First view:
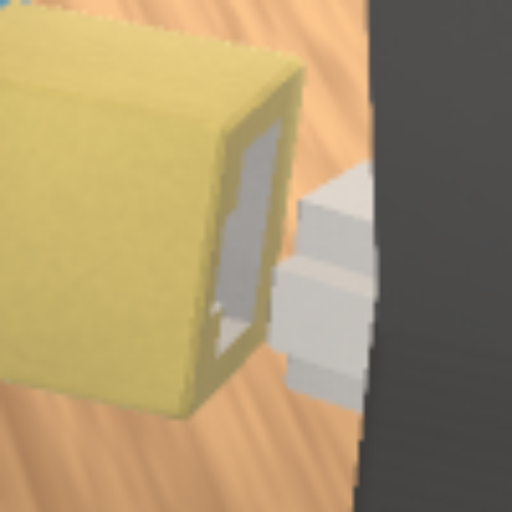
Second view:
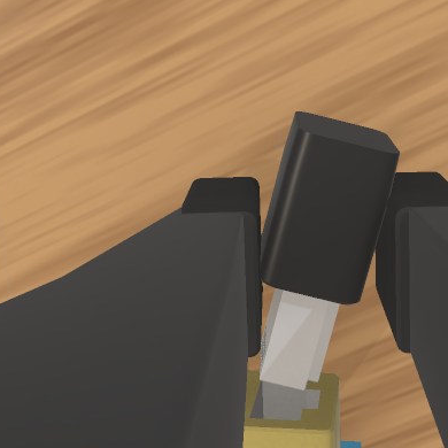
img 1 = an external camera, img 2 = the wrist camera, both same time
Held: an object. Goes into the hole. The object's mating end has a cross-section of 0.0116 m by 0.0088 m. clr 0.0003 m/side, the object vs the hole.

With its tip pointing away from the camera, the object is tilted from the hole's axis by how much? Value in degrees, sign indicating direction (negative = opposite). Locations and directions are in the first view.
15
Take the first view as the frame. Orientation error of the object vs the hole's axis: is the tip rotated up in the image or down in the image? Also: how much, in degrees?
5° up
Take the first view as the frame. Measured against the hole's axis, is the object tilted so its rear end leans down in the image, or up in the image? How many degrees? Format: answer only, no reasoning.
5° down
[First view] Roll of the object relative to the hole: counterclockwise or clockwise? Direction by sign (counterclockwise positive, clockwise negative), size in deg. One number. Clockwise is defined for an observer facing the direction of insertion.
8
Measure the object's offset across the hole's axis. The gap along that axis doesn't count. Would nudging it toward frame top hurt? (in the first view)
No
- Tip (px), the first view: (321, 273)
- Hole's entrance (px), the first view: (248, 238)
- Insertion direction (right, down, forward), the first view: [-0.90, -0.21, 0.38]
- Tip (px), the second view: (281, 366)
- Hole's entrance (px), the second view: (280, 397)
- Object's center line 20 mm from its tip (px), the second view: (314, 242)
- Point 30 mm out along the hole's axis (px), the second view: (274, 201)
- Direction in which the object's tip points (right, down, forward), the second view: [-0.24, 0.96, 0.15]
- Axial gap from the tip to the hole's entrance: 4.4 mm
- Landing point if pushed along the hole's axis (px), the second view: (281, 394)
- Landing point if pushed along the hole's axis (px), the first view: (245, 257)
